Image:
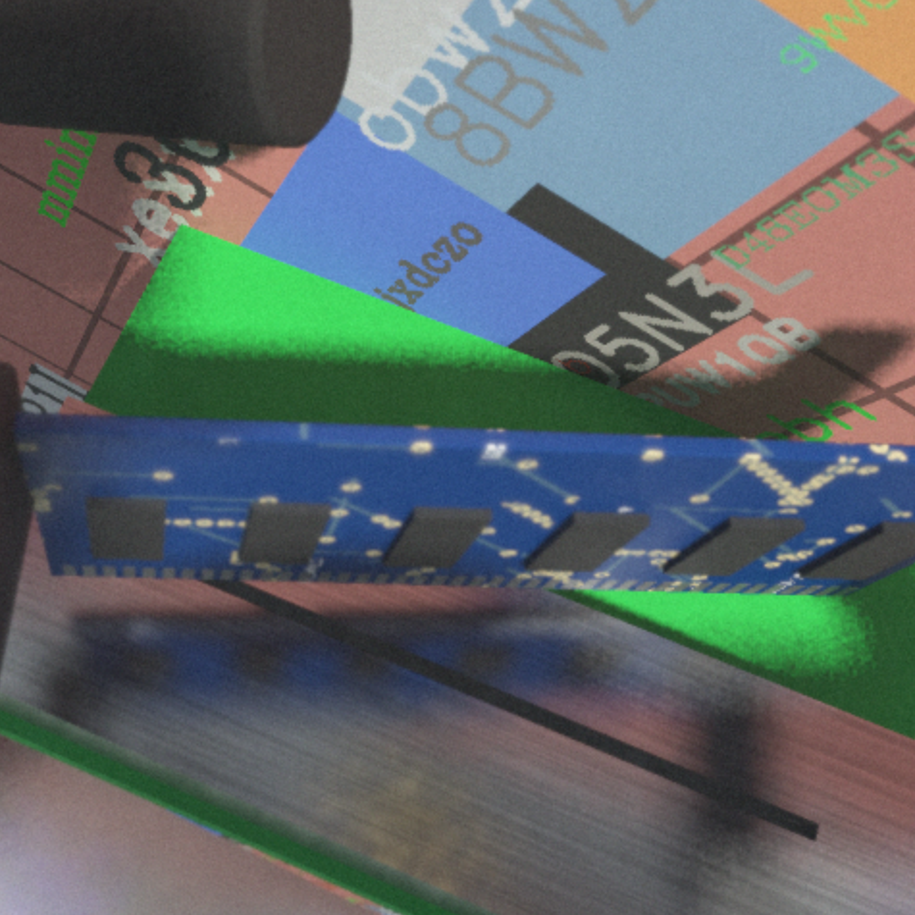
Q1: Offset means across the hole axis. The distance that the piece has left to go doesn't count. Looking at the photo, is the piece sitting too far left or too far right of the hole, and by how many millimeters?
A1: Too far right, 3 mm

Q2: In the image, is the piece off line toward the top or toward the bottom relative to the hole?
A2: Toward the top

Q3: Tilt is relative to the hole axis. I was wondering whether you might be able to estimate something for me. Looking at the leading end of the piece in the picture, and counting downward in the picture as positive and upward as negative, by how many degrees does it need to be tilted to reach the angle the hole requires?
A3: +3°

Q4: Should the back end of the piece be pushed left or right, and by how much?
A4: Left, 3°

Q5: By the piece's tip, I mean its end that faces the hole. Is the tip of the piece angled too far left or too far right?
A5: Too far left

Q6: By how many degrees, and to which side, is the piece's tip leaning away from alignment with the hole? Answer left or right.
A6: 3 degrees, left

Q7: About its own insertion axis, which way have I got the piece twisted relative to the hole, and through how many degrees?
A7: Counterclockwise, through 23 degrees.
